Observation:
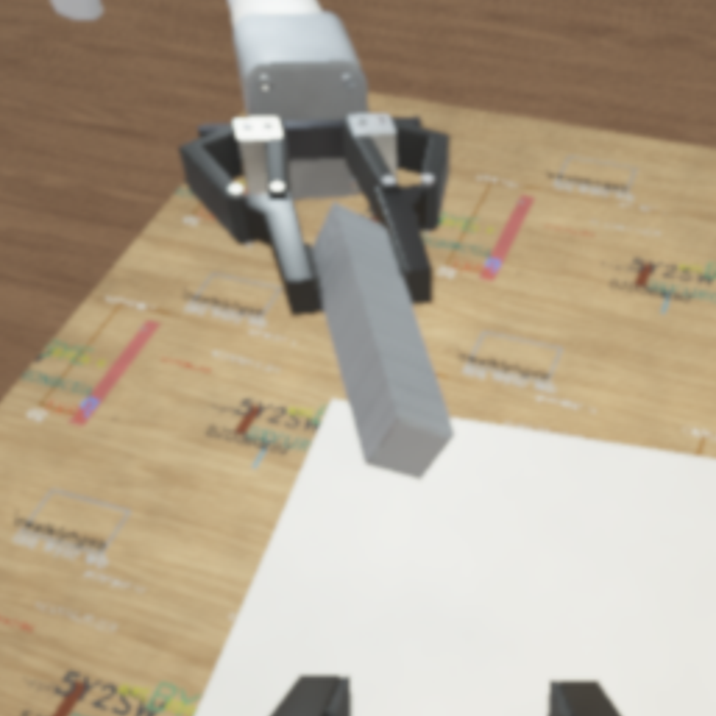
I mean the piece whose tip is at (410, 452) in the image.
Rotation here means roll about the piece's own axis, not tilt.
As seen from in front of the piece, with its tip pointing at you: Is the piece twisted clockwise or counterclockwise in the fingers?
Clockwise
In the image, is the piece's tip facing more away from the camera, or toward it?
Toward
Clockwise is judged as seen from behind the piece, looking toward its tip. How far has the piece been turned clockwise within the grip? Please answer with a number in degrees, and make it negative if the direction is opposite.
-31
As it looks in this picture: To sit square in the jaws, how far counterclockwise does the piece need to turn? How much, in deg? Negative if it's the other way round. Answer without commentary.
31
